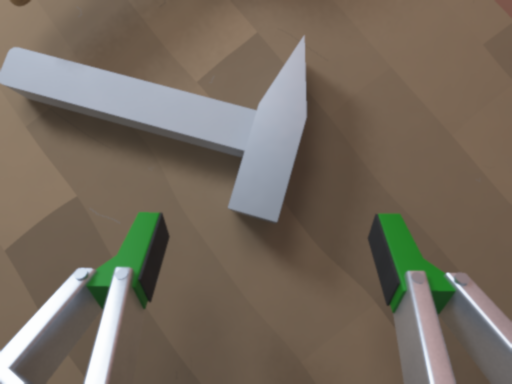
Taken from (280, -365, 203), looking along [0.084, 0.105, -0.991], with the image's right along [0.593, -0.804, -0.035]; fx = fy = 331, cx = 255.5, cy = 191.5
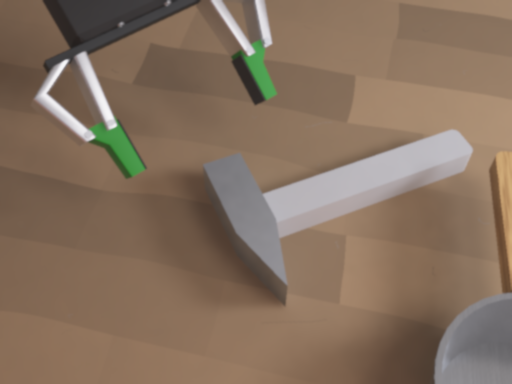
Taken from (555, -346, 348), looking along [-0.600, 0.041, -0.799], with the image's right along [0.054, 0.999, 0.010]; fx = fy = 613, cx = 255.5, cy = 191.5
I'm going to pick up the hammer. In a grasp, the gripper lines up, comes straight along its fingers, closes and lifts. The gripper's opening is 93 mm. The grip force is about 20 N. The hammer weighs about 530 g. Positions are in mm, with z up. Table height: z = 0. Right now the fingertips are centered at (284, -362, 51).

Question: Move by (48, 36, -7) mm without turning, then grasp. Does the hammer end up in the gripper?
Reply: No.

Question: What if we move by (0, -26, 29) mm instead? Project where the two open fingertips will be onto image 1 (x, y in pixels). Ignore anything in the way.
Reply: (197, 264) and (458, 267)

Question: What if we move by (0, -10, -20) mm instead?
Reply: (192, 237) and (374, 238)

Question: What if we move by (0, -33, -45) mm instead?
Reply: (233, 260) and (395, 262)
